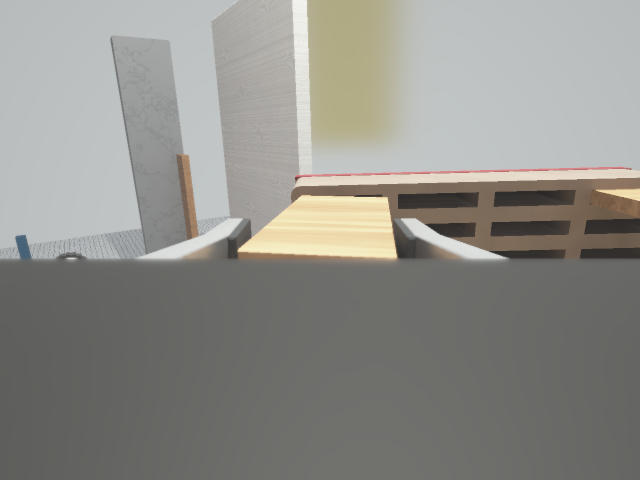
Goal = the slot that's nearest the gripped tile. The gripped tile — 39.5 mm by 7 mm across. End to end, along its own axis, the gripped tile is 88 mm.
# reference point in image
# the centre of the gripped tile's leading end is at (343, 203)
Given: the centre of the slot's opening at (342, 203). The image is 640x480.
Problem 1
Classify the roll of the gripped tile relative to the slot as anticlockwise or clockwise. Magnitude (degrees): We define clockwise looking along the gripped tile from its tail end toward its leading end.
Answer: 1° clockwise
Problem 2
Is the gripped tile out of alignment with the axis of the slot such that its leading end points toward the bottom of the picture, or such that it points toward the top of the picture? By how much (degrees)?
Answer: 1° down
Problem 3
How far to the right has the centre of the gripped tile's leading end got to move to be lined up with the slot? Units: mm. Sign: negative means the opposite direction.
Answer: 0.0
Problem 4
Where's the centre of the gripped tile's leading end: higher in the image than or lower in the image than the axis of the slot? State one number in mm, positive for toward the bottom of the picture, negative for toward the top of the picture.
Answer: -2.5
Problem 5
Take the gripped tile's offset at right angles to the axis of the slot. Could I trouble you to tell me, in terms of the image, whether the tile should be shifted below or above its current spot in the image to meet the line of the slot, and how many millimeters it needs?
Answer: Below, 2.5 mm
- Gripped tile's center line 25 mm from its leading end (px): (338, 215)
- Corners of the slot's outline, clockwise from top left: (301, 196), (382, 194), (382, 209), (302, 211)
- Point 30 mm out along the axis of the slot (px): (345, 216)
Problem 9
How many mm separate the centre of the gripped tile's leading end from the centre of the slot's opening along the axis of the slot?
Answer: Can't tell exactly when looking along the axis: probably 2 to 22 mm. A look from the side would settle it.
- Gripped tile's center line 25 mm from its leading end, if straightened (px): (347, 215)
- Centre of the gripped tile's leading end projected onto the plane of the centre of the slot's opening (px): (342, 198)
